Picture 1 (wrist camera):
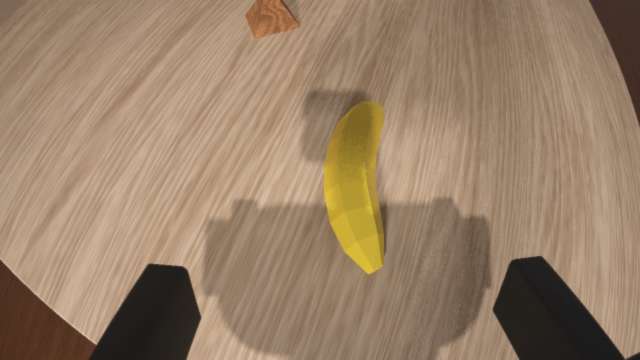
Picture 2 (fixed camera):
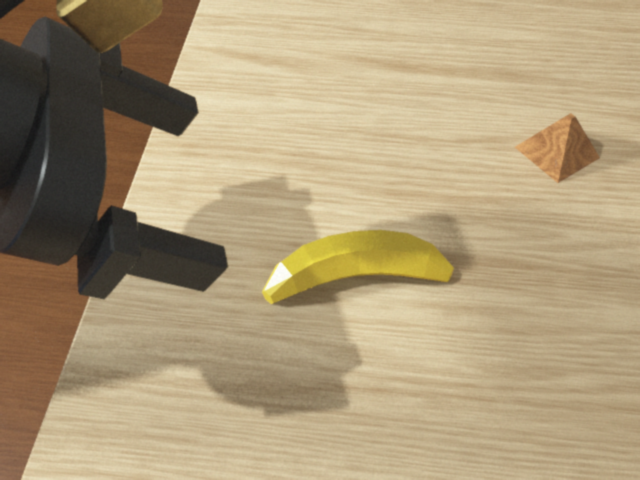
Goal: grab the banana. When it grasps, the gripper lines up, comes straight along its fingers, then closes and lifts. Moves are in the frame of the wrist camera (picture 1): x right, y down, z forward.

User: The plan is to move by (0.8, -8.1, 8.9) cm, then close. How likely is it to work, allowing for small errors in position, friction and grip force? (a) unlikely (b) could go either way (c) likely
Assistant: a

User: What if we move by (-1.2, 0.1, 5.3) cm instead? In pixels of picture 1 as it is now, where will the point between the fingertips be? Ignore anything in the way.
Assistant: (314, 255)

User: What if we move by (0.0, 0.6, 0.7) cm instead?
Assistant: (351, 305)

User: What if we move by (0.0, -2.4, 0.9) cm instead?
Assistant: (352, 208)

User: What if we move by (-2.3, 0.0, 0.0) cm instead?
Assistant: (274, 294)
